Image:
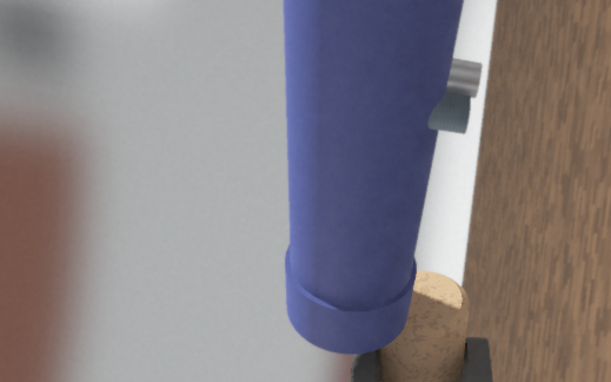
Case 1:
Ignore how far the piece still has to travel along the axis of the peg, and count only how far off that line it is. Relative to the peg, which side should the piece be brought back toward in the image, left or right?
Right
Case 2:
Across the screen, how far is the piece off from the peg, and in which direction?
13.6 mm to the left
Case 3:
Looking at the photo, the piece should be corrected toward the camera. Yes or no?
No
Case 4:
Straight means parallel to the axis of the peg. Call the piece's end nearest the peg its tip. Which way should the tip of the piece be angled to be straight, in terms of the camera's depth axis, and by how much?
Toward the camera, 2°
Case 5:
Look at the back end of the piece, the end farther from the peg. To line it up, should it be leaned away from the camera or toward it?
Away
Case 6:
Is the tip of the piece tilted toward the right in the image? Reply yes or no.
no
